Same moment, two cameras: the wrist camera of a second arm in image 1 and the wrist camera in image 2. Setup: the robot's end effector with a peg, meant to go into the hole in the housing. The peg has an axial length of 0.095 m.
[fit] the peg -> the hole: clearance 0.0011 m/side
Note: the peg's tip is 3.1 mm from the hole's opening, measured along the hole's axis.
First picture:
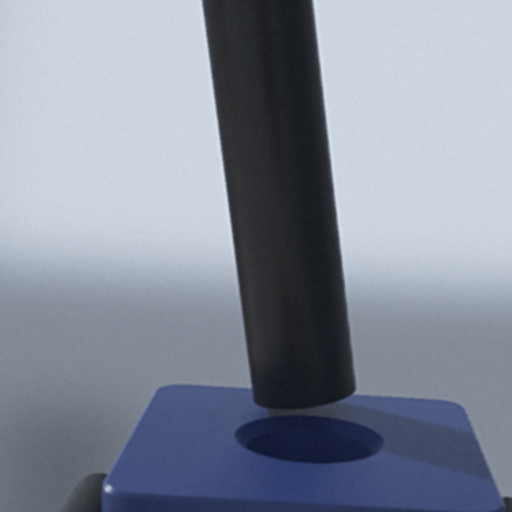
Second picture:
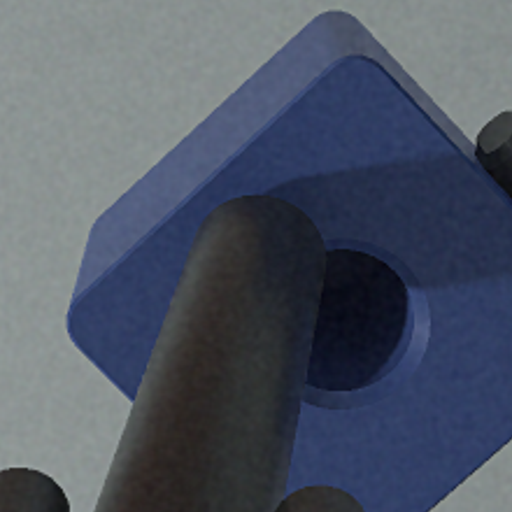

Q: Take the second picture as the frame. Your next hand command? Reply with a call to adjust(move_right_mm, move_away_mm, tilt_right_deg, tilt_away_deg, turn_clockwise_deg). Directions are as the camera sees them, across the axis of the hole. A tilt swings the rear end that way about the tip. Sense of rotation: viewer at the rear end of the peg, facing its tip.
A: adjust(9.9, 12.0, 8, -6, 0)
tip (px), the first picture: (304, 393)
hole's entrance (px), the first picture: (309, 437)
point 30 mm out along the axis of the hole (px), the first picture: (320, 257)
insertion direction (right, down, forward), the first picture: [-0.06, 0.98, 0.18]
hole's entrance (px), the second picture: (341, 325)
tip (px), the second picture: (258, 258)
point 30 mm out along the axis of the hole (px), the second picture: (356, 394)
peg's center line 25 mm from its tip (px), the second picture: (238, 333)
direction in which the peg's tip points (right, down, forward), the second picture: [0.10, -0.32, 0.94]
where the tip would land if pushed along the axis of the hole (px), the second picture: (258, 252)
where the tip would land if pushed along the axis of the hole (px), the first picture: (303, 409)
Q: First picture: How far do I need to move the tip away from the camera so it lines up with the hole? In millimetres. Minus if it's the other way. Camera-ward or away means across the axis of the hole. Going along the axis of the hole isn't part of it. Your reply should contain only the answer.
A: -15.5
